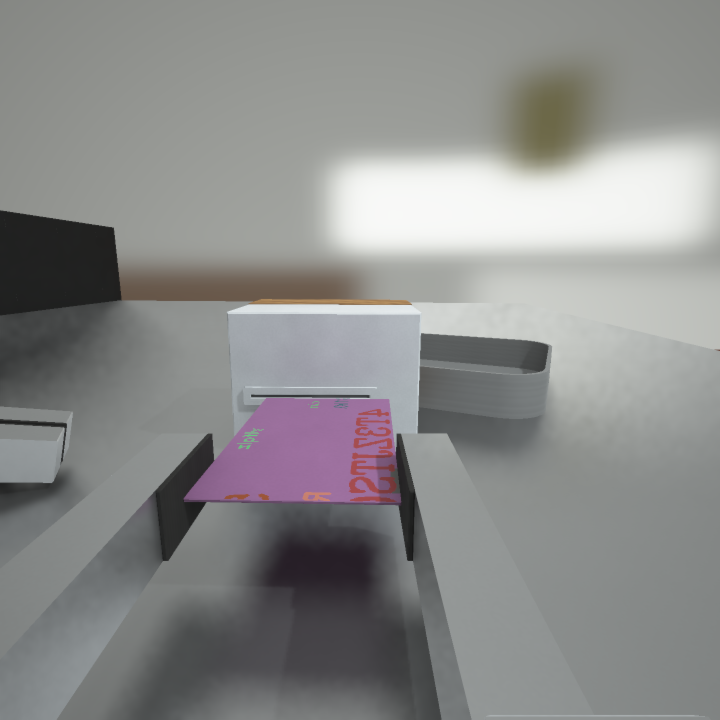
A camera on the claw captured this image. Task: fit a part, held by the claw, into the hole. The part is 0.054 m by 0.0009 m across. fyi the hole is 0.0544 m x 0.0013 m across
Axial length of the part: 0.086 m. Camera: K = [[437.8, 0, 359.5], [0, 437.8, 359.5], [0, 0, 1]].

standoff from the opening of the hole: 8.7 mm

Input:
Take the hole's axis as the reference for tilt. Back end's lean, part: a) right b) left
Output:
b

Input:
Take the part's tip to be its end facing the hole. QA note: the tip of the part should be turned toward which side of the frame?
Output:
Left
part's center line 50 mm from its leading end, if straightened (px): [316, 444]
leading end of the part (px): [327, 399]
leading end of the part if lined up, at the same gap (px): [308, 402]
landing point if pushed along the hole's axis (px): [328, 393]

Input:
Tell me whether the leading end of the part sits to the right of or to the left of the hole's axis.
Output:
right

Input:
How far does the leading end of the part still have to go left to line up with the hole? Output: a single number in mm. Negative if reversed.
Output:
7.7
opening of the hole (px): [310, 396]
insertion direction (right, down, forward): [0.00, -0.21, 0.98]
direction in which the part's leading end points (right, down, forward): [0.03, -0.21, 0.98]
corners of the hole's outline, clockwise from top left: [253, 394], [367, 395], [367, 398], [253, 397]
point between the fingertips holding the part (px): [305, 460]
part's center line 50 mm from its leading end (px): [311, 444]

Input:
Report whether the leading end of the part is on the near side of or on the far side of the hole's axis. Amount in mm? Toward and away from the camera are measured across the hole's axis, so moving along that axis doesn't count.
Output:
near side, 3.9 mm

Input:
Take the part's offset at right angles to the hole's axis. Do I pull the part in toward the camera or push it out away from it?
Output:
Push it out away from the camera, 3.9 mm.
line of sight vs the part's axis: 18°
